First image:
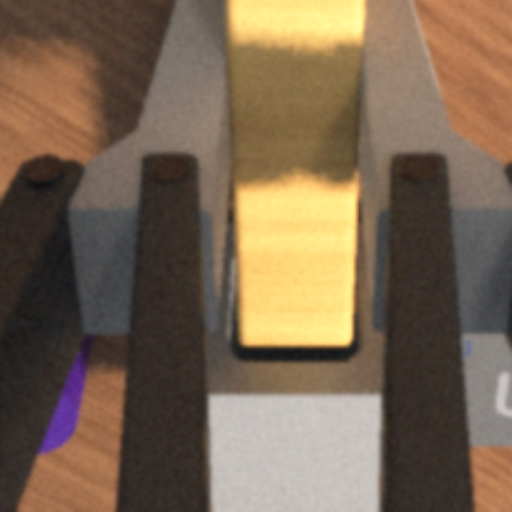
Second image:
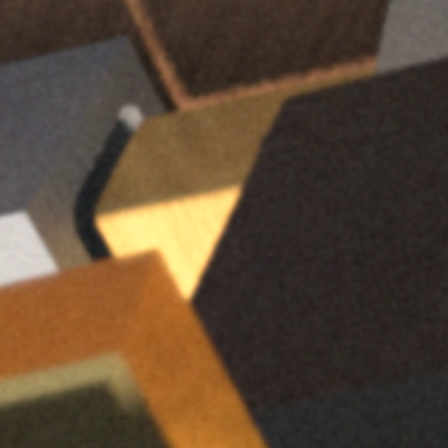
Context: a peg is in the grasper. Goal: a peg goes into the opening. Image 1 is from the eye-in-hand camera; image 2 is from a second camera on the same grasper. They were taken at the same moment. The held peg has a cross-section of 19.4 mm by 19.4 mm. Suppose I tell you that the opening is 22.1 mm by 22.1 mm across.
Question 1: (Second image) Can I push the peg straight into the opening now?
Yes. It's lined up and straight, so push it straight in.
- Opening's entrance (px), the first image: (294, 302)
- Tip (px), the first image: (294, 296)
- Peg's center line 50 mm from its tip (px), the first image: (294, 76)
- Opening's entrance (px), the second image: (137, 221)
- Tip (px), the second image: (150, 219)
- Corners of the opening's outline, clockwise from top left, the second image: (131, 101), (194, 225), (145, 349), (70, 215)
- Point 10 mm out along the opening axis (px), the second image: (208, 206)
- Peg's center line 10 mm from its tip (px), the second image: (221, 204)
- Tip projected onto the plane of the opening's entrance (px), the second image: (137, 221)
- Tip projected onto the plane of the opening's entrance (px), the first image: (294, 303)
